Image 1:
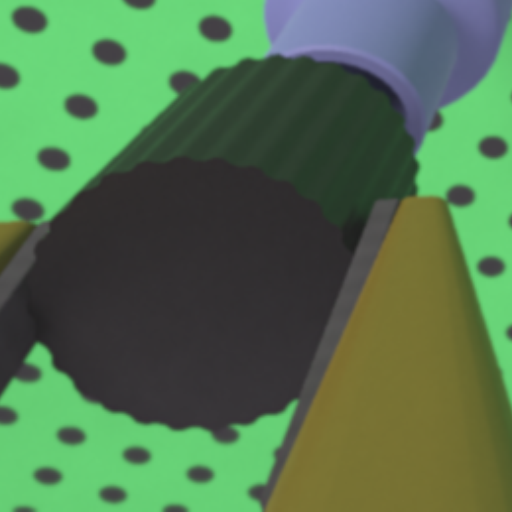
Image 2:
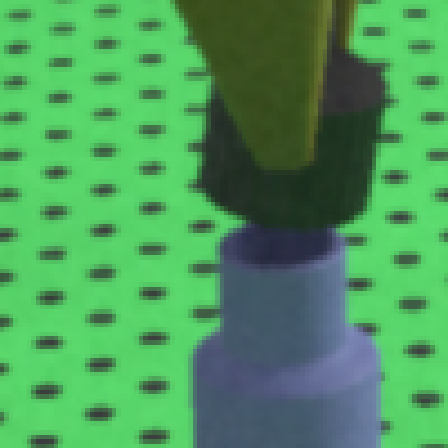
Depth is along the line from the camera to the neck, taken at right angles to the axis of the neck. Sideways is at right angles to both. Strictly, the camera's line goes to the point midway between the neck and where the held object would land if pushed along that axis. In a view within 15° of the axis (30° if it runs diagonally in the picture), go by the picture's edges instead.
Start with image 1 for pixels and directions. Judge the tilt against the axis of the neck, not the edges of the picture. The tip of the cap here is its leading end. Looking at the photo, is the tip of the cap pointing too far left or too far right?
It's pointing too far right.

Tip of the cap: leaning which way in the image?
Right

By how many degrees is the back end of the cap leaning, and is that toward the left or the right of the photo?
4°, toward the left.

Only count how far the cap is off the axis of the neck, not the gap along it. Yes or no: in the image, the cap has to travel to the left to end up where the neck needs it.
No

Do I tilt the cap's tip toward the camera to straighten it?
Yes.

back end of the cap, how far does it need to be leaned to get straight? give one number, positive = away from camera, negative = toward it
+9°
